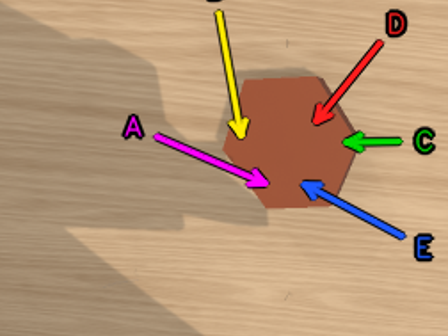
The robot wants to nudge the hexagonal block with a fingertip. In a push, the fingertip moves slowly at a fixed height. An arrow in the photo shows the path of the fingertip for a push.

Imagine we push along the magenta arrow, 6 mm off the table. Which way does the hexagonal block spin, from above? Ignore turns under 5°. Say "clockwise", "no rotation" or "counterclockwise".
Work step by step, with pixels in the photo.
The push goes from (157, 136) to (264, 183).
In the photo, it goes mostly right.
The center of mass is at (294, 145).
The push's line passes below the center of mass.
Pushing right, below the center of mass, turns it counterclockwise.
Answer: counterclockwise
